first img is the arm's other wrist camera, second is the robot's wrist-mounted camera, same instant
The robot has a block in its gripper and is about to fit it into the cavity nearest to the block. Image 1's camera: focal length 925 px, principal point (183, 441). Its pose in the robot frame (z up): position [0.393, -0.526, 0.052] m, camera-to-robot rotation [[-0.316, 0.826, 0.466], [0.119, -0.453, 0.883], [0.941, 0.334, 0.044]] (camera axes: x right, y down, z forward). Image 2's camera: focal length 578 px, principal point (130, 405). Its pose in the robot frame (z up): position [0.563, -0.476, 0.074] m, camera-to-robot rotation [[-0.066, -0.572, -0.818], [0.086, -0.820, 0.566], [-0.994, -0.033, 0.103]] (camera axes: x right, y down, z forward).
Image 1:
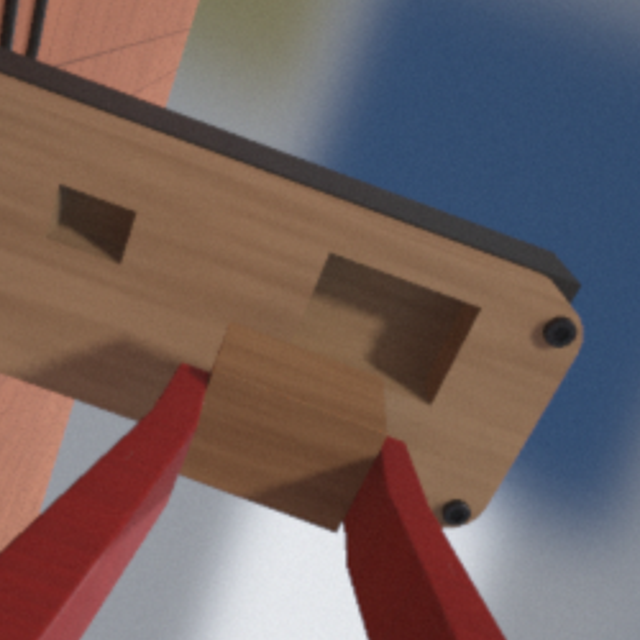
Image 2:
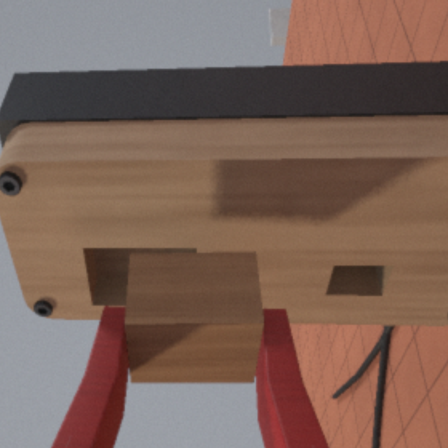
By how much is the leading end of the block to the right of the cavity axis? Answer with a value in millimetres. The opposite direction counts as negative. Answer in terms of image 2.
+13.6
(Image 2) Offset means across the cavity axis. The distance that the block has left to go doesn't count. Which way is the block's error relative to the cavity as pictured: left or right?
Right
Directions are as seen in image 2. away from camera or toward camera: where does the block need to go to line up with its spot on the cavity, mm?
away from camera, 14.2 mm
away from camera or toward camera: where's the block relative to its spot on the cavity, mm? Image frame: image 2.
toward camera, 14.2 mm
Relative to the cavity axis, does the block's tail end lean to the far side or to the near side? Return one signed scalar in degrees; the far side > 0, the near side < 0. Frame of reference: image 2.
-1
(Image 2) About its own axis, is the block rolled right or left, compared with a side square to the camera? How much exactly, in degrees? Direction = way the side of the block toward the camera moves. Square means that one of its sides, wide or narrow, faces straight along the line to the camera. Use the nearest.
Right, 2 degrees
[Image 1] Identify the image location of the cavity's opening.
(381, 331)
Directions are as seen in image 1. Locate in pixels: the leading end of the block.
(285, 397)
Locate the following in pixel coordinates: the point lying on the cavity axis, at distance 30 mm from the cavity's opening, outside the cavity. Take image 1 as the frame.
(394, 393)
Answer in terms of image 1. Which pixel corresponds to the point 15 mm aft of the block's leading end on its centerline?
(280, 433)
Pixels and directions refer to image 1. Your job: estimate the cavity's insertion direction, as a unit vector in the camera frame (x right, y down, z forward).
[0.12, -0.45, 0.88]
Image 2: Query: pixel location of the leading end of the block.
(191, 285)
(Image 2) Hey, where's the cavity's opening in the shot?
(141, 278)
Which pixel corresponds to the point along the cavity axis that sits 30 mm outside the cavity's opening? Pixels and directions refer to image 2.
(132, 359)
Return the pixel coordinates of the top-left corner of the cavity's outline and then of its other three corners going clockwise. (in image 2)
(82, 247), (196, 248), (194, 307), (92, 305)
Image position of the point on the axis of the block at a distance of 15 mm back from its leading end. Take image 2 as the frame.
(192, 329)
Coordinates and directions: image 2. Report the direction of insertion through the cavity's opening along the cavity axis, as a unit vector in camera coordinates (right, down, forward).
[0.09, -0.82, 0.57]
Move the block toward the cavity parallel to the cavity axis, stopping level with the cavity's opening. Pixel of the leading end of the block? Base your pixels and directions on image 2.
(193, 242)
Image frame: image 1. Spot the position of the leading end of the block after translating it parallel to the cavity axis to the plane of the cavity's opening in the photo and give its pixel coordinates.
(287, 364)
